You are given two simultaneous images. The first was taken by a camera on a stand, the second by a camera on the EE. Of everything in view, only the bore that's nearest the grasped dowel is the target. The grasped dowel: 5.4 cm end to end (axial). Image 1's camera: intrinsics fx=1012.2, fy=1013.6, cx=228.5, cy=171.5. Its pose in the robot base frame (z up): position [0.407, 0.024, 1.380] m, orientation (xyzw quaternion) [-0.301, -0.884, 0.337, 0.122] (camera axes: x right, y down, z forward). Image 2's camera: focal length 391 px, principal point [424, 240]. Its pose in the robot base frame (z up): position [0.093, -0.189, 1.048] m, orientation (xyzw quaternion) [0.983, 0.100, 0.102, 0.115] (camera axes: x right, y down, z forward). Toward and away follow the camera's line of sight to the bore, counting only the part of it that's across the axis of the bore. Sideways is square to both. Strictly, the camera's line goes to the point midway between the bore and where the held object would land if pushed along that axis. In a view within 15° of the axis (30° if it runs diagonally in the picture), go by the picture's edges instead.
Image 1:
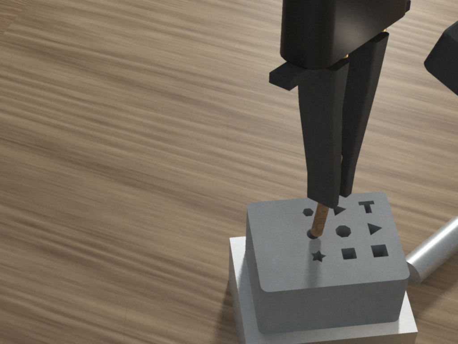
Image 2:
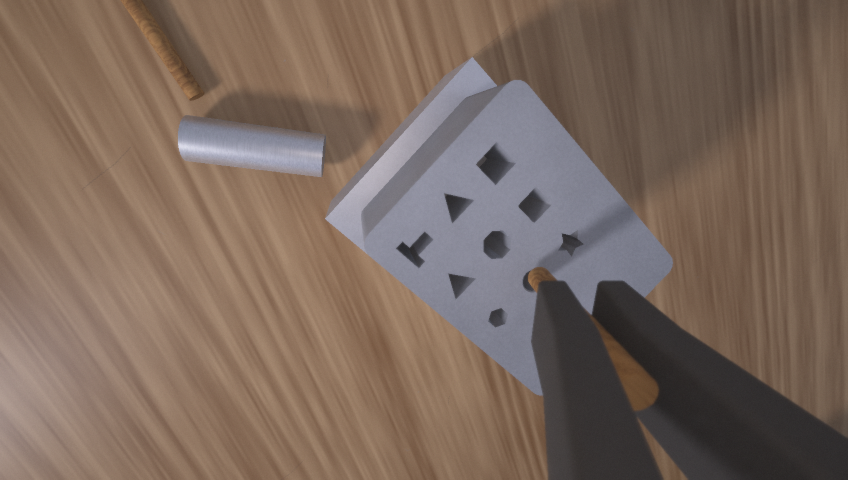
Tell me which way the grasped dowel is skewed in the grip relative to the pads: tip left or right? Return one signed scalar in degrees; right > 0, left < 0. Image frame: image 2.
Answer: 0
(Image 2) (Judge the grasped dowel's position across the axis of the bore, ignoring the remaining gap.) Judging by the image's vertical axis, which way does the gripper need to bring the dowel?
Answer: Down
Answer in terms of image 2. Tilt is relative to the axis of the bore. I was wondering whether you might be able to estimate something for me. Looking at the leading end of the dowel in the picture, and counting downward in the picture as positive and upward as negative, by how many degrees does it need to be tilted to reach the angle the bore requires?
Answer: +6°
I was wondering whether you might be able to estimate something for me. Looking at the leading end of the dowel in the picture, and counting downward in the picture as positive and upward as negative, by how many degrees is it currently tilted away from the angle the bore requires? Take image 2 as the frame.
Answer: -6°
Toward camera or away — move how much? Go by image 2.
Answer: 1 mm away from the camera.
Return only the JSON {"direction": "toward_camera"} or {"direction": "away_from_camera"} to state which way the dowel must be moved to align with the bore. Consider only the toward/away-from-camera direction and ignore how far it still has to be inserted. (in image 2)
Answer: {"direction": "away_from_camera"}
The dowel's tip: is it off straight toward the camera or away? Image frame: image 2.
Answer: Away, by 8°.
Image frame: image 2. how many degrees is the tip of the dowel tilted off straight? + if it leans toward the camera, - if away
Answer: -8°
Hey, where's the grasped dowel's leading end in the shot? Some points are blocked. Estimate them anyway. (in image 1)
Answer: [316, 232]
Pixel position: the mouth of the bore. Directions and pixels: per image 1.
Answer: [313, 233]
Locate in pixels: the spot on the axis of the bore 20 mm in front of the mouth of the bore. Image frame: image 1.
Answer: [315, 210]
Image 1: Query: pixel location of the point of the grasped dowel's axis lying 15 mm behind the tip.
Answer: [321, 212]
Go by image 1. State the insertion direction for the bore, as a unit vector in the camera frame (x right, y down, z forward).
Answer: [-0.01, 0.67, 0.74]
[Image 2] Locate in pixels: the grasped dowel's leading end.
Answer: [539, 277]
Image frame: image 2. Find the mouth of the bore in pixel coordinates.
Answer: [534, 280]
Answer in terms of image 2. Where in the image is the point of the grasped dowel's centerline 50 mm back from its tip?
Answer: [624, 377]
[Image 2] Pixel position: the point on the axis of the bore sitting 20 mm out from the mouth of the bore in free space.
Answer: [569, 308]
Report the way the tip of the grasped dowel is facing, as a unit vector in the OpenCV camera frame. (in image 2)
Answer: [0.00, -0.24, 0.97]
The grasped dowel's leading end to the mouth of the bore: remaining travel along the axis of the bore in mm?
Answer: 3 mm
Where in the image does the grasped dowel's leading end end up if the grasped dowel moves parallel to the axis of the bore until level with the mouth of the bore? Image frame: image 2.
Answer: [534, 274]
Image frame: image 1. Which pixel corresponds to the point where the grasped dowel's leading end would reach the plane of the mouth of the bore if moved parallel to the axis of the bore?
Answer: [316, 235]
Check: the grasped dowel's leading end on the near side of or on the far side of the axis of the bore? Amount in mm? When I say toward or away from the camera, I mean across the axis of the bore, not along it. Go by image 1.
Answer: near side, 1 mm
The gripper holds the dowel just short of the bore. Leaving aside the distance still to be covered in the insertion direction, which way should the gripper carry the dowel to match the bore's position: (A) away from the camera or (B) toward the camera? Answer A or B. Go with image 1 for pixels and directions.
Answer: A
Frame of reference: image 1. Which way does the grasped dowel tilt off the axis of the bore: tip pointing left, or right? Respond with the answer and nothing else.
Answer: left
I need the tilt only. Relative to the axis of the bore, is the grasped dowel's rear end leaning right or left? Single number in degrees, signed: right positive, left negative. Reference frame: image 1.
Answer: 6
